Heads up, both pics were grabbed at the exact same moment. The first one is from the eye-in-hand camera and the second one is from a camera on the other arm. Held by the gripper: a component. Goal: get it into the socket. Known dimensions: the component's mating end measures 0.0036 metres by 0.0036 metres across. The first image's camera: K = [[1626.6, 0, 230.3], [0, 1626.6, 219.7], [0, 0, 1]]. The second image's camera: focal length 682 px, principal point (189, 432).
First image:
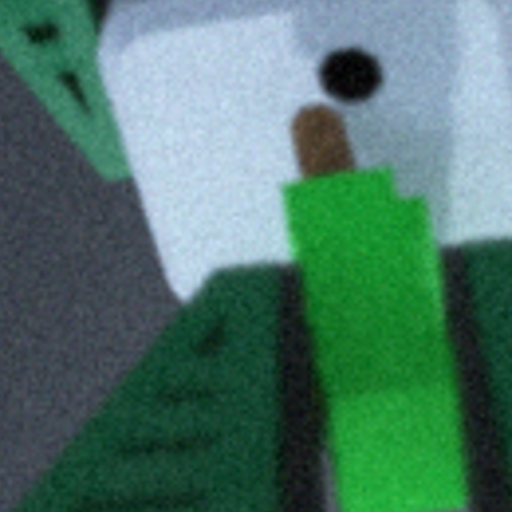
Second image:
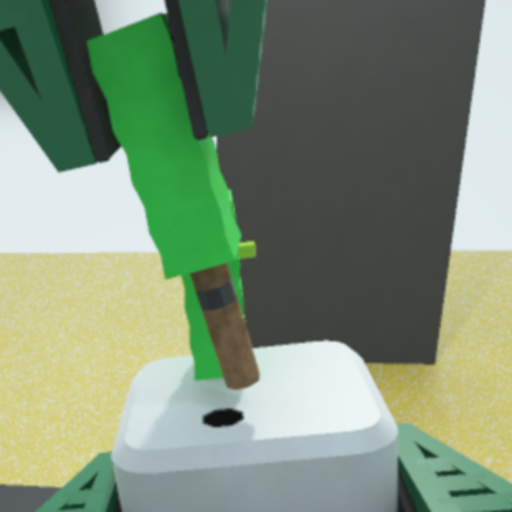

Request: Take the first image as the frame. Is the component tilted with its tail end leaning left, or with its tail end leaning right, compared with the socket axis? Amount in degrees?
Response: right, 10 degrees
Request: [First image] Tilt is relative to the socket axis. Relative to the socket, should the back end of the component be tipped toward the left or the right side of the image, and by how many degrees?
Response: Toward the left side, 10 degrees
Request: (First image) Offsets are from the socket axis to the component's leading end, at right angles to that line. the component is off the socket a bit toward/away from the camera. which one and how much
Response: away, 2.3 mm
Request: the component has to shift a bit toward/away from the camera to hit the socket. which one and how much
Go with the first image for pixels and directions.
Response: toward, 2.3 mm
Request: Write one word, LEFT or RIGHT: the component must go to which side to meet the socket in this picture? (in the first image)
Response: RIGHT
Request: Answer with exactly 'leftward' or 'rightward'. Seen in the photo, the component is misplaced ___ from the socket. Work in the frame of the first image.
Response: leftward
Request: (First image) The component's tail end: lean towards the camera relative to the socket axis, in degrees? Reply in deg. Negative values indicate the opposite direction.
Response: 4
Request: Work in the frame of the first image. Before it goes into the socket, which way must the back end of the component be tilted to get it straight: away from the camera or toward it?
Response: The back end must be tilted 4° away from the camera.
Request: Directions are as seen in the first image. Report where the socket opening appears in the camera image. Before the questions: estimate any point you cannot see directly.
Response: (350, 75)
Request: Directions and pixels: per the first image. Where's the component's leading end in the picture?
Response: (315, 125)
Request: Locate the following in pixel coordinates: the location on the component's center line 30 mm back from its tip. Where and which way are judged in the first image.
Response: (386, 403)
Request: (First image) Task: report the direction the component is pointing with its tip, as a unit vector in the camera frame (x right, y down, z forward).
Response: [-0.08, -0.54, 0.84]
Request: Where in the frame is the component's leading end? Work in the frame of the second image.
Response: (243, 381)
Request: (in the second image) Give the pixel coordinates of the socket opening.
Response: (223, 417)
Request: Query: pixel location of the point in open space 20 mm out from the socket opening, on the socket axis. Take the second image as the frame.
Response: (200, 227)
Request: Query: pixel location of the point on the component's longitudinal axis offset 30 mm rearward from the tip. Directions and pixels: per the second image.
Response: (149, 81)
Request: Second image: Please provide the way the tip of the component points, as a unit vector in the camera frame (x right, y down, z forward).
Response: [0.31, 0.84, 0.44]
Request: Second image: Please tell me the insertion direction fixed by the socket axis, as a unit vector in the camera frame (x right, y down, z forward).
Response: [0.13, 0.88, 0.45]
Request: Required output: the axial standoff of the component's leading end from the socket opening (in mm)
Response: 3.2 mm
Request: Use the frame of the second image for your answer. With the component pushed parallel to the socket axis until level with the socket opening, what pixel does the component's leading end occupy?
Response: (246, 408)
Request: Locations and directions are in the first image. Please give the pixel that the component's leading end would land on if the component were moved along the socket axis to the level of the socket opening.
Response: (318, 101)
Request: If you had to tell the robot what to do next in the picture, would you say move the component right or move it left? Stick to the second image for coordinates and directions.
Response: I'd say move it left.
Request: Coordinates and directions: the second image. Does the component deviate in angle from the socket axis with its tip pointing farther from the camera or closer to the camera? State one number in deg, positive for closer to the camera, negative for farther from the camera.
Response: -1
